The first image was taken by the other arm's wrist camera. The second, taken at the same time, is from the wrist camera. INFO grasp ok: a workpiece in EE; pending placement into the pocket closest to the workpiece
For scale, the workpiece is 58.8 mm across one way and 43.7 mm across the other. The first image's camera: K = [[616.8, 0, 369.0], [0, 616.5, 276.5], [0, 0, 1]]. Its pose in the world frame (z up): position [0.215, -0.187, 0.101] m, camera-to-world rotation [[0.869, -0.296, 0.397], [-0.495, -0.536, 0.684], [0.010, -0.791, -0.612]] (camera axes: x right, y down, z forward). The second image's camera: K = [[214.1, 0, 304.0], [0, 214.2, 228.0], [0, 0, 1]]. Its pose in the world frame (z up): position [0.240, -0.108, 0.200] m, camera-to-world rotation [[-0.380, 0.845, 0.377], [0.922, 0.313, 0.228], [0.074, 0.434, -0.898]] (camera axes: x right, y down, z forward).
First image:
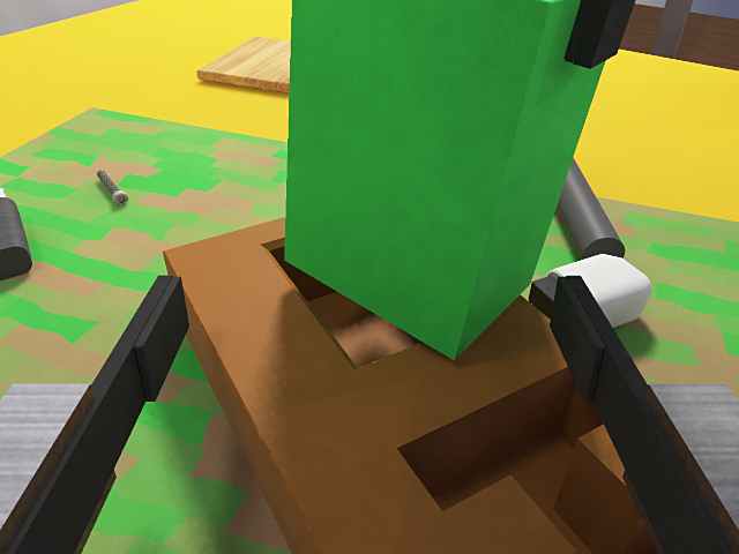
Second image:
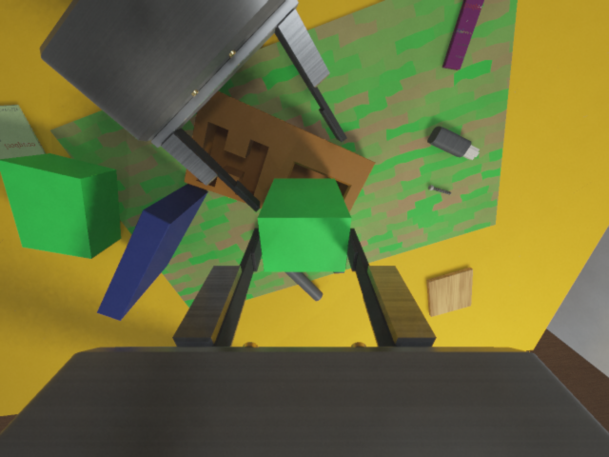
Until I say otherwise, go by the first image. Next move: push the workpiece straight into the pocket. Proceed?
Not yet. Tilt the workpiece's back end 6° left, pivoting on its leading end. Roll it 23° clockwise, as seen from its back end. Shift the workpiece 10.0 mm left and 3.3 mm away from the camera. Then guide it straight in.
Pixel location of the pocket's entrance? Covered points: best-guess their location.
(374, 274)
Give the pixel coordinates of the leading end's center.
(408, 273)
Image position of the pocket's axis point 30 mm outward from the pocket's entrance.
(376, 188)
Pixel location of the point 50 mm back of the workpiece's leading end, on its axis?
(437, 112)
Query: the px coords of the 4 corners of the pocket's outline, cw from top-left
(268, 245), (387, 210), (495, 307), (357, 362)
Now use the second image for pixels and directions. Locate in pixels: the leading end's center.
(304, 199)
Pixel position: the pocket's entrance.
(314, 195)
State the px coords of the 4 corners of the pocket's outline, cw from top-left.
(294, 163), (349, 186), (330, 223), (279, 204)
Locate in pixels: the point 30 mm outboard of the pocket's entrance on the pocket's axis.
(317, 205)
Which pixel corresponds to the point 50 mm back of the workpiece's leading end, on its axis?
(304, 222)
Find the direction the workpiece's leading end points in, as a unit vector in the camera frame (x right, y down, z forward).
[0.00, -0.49, 0.87]
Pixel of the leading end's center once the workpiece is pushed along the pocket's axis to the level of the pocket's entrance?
(304, 198)
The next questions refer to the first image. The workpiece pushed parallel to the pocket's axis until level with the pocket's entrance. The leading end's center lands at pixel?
(407, 282)
